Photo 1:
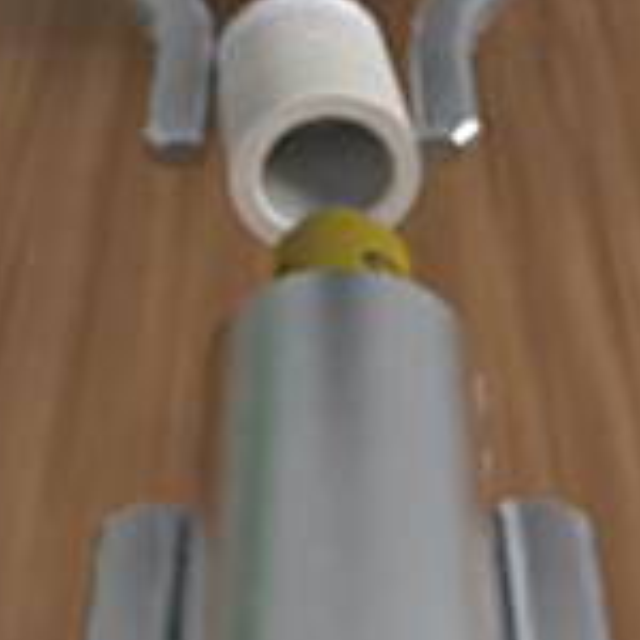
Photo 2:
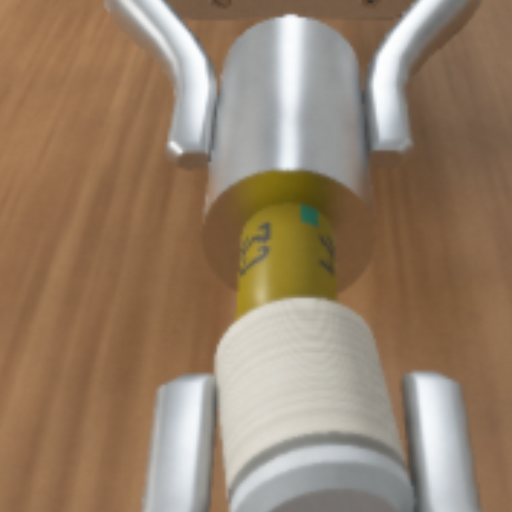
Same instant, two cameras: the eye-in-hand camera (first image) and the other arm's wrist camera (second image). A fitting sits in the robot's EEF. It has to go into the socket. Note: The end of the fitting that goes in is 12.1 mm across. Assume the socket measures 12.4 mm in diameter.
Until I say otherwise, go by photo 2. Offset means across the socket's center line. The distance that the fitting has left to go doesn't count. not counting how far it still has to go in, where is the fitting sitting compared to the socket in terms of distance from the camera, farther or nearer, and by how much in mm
farther, 3.1 mm
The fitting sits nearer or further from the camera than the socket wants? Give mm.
Further, 3.1 mm.
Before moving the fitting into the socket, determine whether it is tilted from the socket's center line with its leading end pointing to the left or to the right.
Left
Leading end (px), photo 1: (339, 252)
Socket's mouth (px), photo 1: (326, 177)
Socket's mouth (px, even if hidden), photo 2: (295, 359)
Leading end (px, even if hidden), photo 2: (287, 334)
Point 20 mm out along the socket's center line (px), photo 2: (276, 247)
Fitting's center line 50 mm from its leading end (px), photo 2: (290, 113)
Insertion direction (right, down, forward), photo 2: [0.13, 0.68, -0.72]
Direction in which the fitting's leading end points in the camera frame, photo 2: [0.01, 0.69, -0.72]
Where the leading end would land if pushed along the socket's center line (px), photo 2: (294, 380)
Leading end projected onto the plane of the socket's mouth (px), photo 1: (328, 205)
